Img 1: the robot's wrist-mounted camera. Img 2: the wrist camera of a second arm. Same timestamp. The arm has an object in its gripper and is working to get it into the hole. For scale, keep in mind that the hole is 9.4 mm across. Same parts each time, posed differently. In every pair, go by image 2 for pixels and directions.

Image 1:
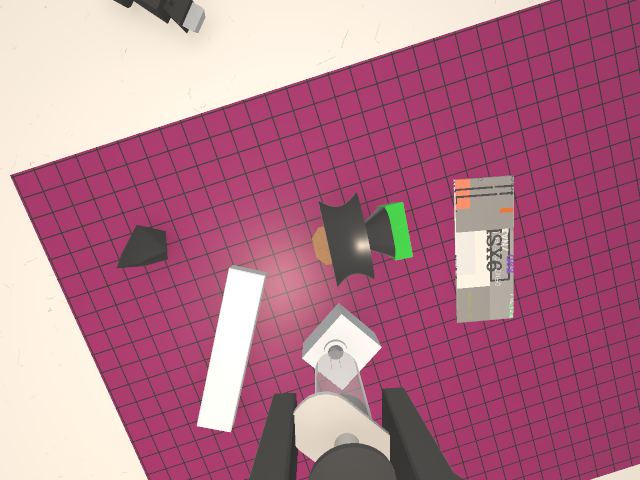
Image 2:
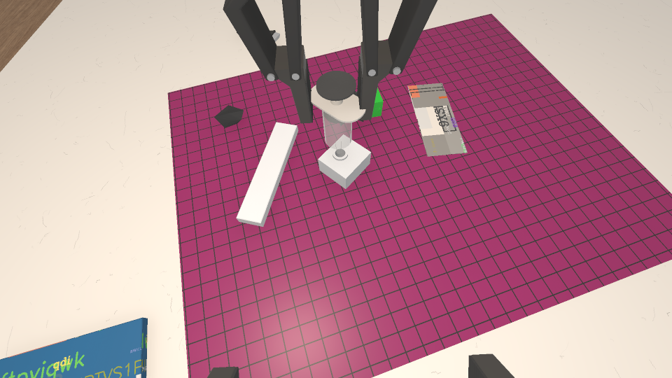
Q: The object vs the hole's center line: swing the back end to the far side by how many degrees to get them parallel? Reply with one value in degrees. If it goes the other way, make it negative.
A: 0
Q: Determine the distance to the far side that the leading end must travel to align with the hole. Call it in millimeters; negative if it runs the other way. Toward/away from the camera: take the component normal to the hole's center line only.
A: -1
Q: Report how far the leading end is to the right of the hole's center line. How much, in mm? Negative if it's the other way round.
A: -1
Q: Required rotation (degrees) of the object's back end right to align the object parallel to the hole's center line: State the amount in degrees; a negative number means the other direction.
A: 0
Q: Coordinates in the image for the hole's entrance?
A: (340, 152)
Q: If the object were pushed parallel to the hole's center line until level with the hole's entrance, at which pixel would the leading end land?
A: (338, 152)
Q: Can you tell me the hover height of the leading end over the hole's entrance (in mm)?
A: 0 mm

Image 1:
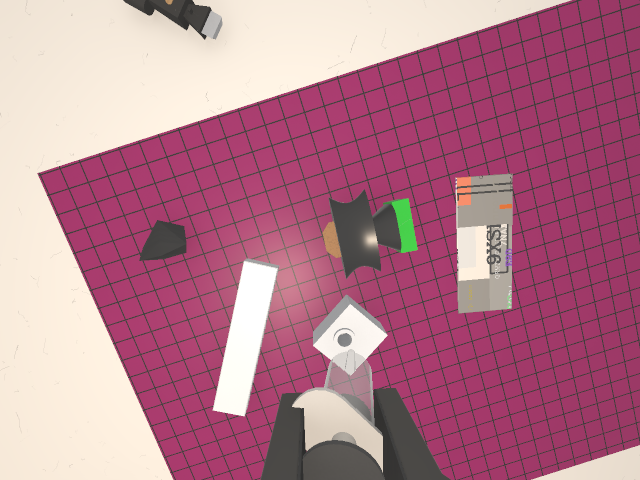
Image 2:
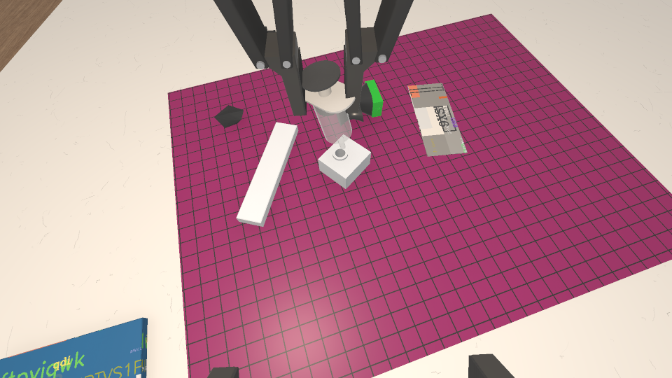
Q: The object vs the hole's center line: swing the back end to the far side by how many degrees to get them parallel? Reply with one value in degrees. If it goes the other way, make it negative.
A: -1
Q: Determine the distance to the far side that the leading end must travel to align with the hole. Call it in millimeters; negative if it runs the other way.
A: 2
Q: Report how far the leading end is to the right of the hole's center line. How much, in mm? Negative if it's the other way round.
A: 3
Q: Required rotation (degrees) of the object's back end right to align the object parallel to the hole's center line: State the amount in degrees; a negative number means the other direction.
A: 11
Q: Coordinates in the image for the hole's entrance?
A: (340, 152)
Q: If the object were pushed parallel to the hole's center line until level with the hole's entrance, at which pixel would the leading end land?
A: (343, 154)
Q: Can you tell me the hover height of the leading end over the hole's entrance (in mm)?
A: 11 mm

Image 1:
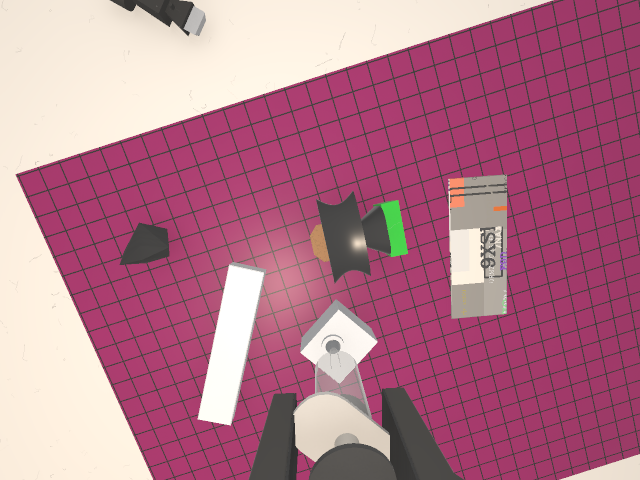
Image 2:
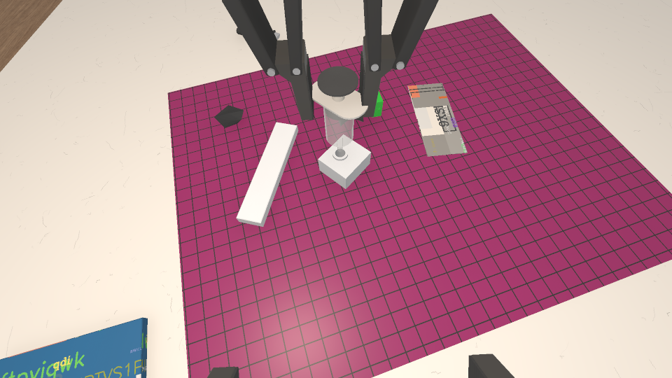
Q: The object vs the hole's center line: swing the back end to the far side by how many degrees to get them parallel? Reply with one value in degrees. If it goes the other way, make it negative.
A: 0
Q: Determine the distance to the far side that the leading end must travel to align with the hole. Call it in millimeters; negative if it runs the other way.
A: 0
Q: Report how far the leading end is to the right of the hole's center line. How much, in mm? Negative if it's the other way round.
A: 0
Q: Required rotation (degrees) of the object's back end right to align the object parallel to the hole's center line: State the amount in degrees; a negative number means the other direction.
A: 0
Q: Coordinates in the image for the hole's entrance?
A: (340, 152)
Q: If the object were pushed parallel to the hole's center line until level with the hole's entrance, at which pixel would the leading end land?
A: (340, 152)
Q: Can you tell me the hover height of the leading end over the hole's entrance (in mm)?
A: 5 mm
